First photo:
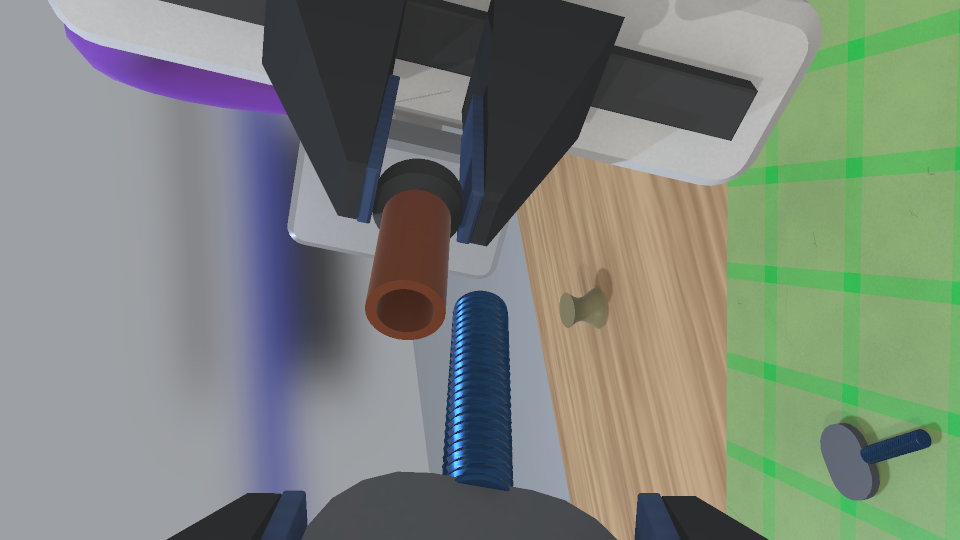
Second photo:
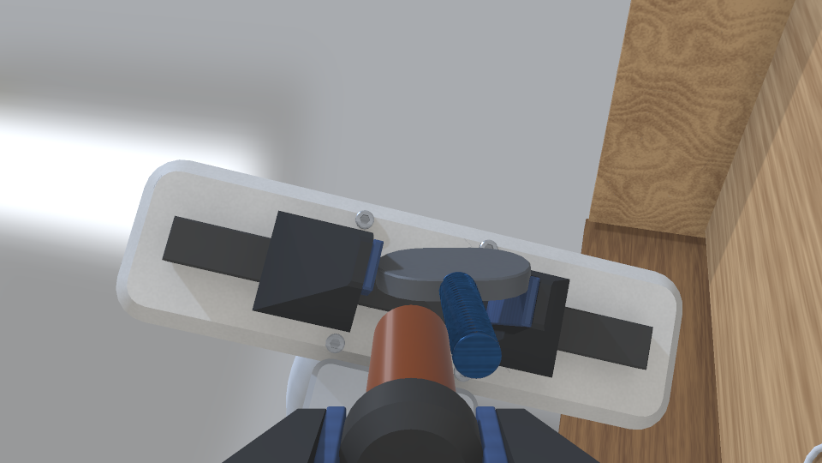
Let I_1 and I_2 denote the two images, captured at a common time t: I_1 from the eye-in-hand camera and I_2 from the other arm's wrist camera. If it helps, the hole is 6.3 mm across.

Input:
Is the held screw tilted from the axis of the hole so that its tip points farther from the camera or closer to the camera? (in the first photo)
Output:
farther
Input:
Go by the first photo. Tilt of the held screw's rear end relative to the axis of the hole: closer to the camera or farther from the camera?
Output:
closer
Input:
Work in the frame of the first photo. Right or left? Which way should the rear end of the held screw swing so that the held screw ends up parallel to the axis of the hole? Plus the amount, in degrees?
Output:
right, 1°
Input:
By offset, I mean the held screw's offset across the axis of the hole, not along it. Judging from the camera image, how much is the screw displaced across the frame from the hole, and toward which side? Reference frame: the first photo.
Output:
8 mm toward the right
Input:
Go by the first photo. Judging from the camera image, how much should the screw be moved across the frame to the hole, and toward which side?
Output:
8 mm toward the left
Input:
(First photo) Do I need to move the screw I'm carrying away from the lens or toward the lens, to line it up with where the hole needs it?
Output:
I need to move it away from the lens.
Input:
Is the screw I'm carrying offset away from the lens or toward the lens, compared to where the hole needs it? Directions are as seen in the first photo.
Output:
It's offset toward the lens.
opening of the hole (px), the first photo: [405, 311]
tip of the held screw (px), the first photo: [480, 310]
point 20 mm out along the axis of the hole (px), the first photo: [386, 468]
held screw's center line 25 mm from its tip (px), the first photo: [476, 515]
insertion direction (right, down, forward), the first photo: [0.00, -0.63, 0.78]
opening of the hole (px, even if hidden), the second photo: [410, 339]
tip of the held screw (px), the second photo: [477, 357]
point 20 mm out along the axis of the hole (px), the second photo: [410, 279]
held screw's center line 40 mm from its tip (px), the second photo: [448, 258]
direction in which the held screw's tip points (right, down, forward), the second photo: [0.02, 0.24, -0.97]
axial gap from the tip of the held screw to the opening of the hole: 0 mm
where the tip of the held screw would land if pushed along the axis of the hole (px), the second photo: [477, 358]
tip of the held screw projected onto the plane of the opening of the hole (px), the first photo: [480, 309]
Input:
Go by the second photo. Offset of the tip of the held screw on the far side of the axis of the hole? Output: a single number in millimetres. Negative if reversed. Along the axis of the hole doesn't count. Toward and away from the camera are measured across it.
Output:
+3
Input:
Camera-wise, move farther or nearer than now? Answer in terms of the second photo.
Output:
Nearer
